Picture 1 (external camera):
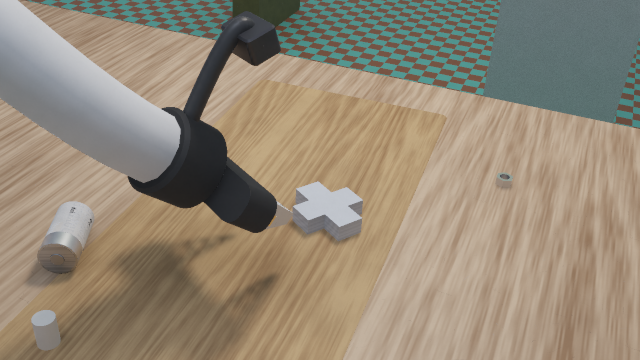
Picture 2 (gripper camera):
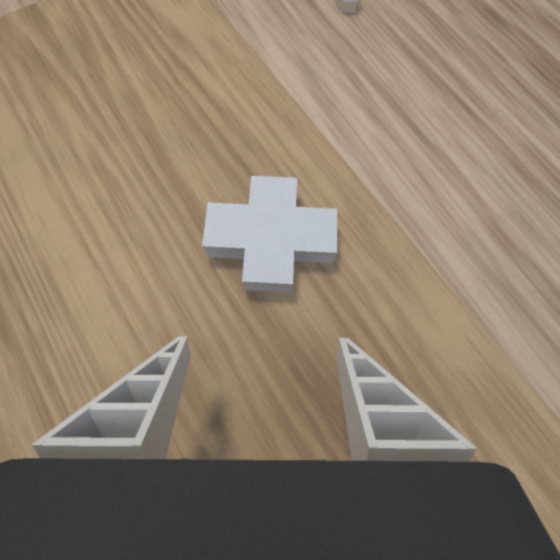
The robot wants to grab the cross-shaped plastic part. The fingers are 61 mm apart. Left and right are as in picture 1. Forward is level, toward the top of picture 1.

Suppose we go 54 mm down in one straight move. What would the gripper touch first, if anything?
The table
